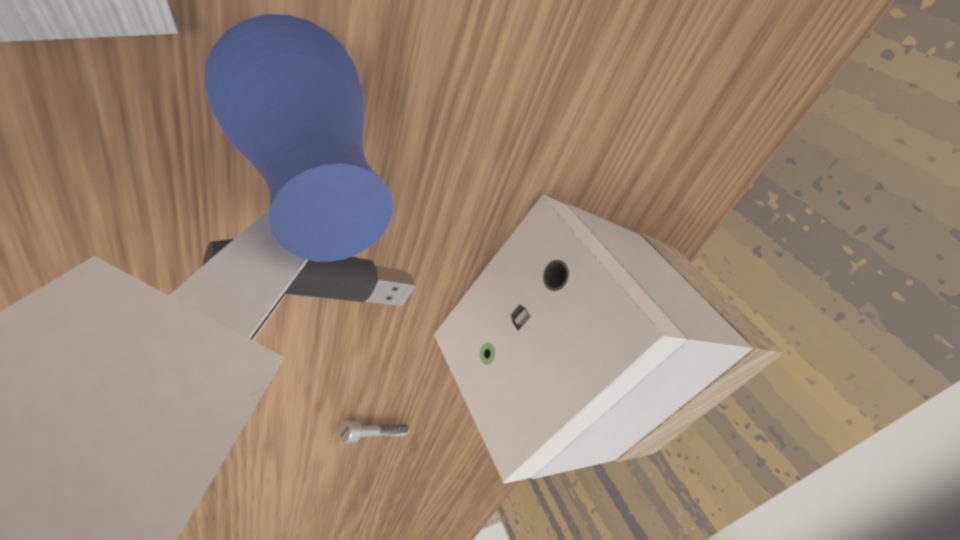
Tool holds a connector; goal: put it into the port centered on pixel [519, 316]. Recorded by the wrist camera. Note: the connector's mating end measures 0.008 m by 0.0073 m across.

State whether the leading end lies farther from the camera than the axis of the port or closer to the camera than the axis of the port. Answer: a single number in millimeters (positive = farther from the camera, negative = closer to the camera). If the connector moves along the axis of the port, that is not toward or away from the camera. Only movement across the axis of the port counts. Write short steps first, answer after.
Leading end at (405, 286), port at (519, 316)
Gap along the axis ≈ 58.9 mm
Pushed straight in, it lands at (538, 308)
Its miss has a component of 17.5 px closer to the camera
Scale that way ≈ 2.05 px/mm
Offset = 17.5 / 2.05 = 8.5 mm
Answer: -8.5

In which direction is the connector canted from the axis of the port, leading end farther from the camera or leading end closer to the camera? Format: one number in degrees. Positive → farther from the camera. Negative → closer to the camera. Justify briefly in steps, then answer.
If it were straight, the connector would be seen about 56° from end-on
It's seen about 57° from end-on
Its back end leans 57 - 56 = 1° farther from the camera, so its leading end points closer to the camera
Answer: -1

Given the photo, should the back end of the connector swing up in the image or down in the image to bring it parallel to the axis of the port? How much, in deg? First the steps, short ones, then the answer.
Leading end at (405, 286)
30 mm back along its center line: (299, 271)
If it were straight, that would be at (300, 269)
The difference has a component of 2.0 px down in the image
At about 4.22 px/mm, that's 2.0 / 4.22 = 0.5 mm
Its back end leans asin(0.5 / 30) = 1° that way, so its leading end points up in the image
Answer: 1° up
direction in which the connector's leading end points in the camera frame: [0.73, 0.14, 0.67]
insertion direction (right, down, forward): [0.72, 0.16, 0.68]
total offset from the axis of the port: 9.5 mm
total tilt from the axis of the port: 1°
